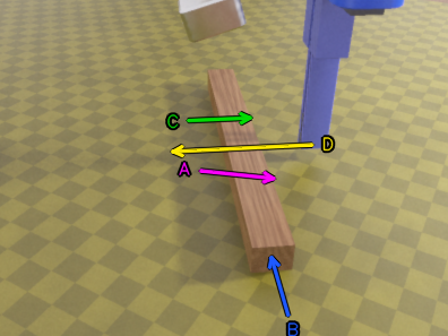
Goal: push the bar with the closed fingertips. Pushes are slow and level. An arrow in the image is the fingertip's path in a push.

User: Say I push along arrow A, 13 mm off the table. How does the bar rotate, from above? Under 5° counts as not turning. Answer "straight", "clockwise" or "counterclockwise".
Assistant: counterclockwise

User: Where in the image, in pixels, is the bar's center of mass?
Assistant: (239, 144)

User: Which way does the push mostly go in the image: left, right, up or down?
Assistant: right

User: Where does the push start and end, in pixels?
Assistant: From (201, 170) to (273, 178)
